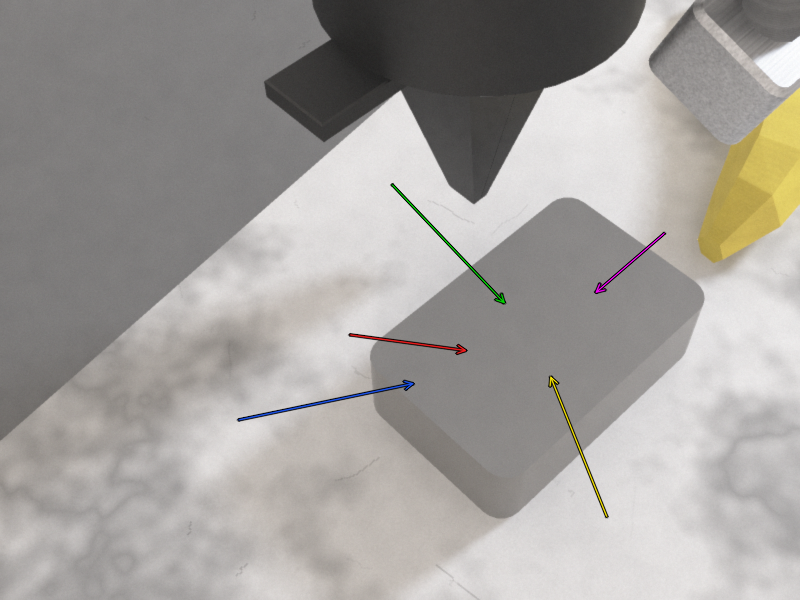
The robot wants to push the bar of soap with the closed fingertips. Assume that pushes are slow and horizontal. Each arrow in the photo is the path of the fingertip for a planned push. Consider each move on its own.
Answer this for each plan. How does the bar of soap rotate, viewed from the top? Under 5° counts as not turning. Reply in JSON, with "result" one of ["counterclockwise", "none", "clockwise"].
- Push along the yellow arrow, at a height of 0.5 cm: {"result": "none"}
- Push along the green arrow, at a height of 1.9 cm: {"result": "none"}
